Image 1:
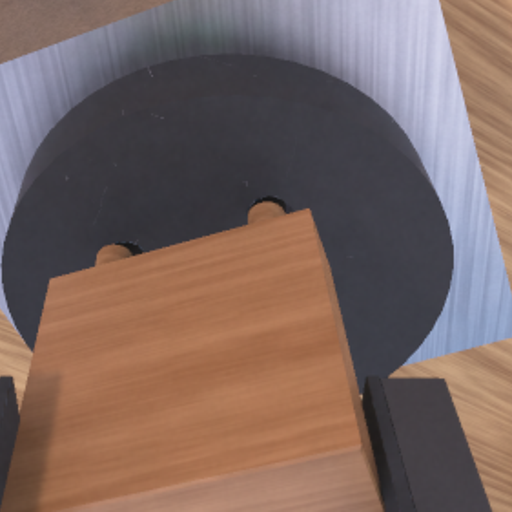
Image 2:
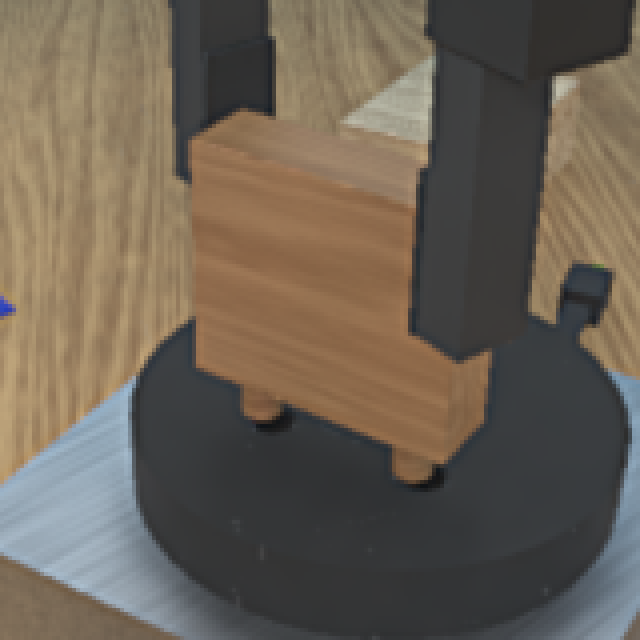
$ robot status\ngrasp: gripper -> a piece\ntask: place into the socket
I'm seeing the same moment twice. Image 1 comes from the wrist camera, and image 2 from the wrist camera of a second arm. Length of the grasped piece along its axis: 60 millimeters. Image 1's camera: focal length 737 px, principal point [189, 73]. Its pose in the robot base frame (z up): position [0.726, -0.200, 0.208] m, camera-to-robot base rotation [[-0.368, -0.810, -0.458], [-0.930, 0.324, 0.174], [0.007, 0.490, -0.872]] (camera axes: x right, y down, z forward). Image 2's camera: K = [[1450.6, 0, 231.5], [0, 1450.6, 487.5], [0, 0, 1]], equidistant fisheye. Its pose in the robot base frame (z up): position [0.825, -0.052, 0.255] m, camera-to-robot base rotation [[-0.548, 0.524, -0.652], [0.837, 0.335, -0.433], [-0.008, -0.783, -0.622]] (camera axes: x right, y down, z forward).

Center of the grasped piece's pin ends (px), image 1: [189, 236]
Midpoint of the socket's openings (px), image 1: [195, 237]
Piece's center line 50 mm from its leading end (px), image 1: [189, 452]
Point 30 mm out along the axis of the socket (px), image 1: [198, 346]
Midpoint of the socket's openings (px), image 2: [346, 445]
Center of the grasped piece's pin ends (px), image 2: [335, 439]
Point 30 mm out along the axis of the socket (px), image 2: [352, 317]
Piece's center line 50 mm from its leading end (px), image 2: [343, 213]
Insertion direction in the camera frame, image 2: [0.01, 0.78, 0.62]
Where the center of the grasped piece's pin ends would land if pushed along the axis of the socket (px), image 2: [334, 456]
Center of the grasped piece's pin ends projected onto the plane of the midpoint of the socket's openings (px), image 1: [189, 223]

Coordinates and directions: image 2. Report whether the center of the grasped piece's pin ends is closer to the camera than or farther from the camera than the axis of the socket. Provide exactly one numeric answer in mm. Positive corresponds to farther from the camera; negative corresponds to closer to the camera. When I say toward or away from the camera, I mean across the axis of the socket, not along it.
-3.8

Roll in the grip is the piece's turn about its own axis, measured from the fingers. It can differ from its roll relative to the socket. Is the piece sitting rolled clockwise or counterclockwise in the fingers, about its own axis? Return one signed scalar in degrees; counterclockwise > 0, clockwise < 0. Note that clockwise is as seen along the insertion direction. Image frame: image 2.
+20

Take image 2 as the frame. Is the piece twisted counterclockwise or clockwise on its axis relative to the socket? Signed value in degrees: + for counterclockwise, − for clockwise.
-2

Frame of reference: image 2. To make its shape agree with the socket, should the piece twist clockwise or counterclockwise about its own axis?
Counterclockwise

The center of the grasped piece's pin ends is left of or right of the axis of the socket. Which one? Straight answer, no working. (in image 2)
Left

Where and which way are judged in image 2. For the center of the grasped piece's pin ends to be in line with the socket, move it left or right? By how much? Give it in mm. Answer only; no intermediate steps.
Right, 2.2 mm

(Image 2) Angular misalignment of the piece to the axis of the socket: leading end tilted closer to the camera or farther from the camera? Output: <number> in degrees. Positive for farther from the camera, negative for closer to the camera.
+1
